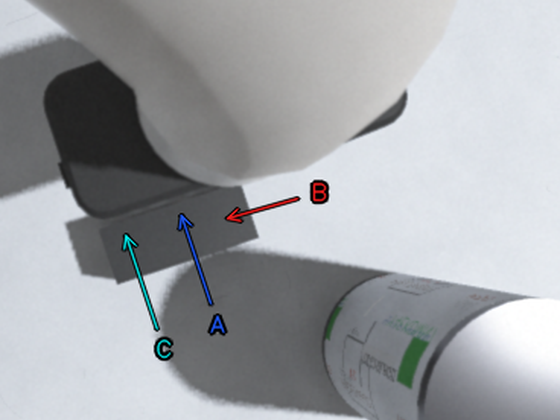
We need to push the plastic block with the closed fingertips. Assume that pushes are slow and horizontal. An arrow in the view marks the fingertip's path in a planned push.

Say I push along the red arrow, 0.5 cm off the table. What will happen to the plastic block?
It slides along with almost no turn.
